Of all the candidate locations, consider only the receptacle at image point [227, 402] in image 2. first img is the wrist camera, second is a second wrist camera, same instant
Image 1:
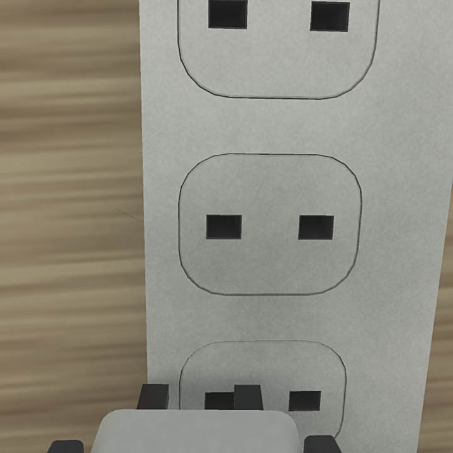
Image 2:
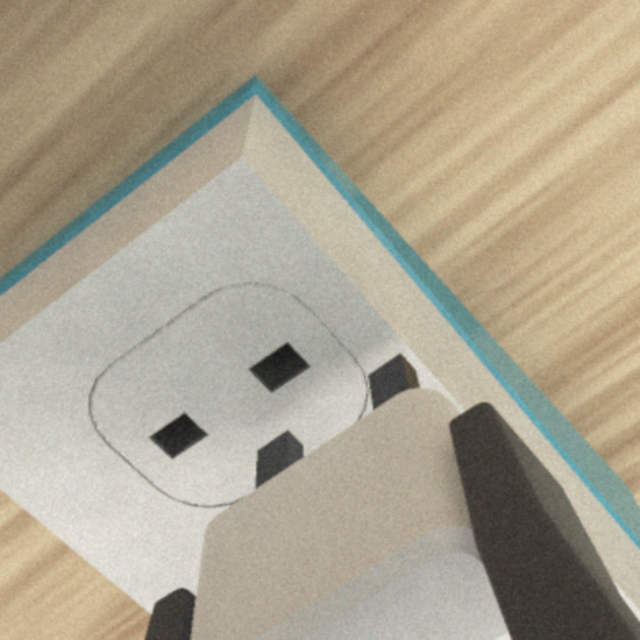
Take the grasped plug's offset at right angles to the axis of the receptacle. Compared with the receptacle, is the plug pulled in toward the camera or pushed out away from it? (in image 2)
Pulled in

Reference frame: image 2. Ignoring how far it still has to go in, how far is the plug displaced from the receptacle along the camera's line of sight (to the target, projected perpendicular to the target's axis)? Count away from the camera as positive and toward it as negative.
-5 mm

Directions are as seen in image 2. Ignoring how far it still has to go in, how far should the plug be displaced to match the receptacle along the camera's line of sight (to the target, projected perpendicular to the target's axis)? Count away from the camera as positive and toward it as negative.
+5 mm

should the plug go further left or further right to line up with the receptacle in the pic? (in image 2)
further left

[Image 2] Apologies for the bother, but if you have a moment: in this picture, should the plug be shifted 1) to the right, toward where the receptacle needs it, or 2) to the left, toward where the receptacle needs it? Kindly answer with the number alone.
2

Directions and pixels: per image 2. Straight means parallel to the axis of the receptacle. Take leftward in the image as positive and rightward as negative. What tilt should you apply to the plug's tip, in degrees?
-2°

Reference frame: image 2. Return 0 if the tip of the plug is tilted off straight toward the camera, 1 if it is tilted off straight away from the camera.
1

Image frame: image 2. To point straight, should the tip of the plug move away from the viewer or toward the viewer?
toward

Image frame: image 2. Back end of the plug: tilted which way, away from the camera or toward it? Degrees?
Toward the camera, 2°
